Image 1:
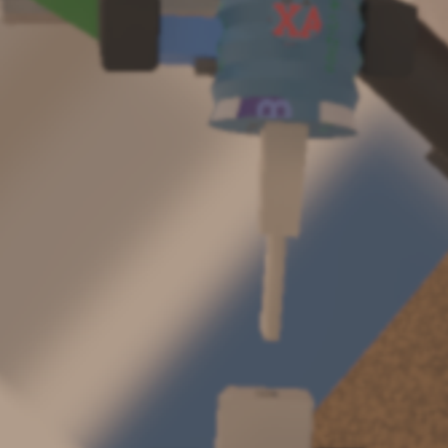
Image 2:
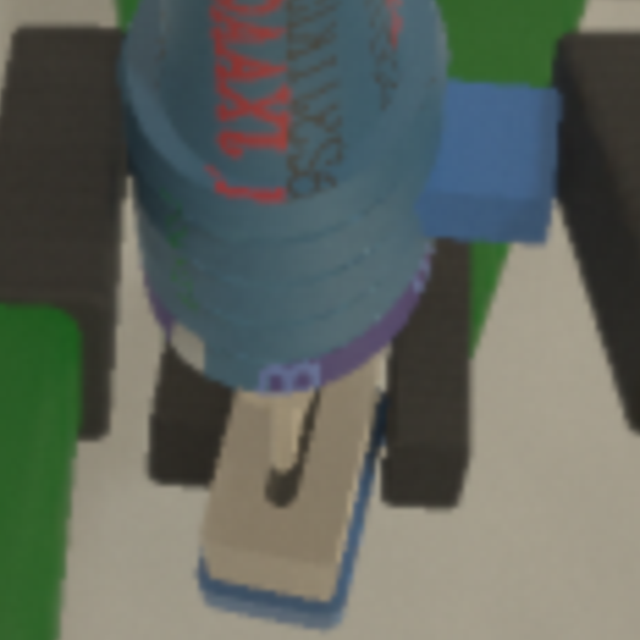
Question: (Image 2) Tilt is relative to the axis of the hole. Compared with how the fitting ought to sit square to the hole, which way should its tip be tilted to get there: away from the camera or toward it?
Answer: Away from the camera

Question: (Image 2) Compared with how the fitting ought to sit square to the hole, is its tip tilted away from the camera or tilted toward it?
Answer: Toward it

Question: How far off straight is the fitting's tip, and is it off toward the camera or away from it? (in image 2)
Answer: 8°, toward the camera

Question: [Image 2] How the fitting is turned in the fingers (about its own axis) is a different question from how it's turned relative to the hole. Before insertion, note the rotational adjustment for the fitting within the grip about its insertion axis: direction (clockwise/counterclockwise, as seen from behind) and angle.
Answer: Counterclockwise, 10°
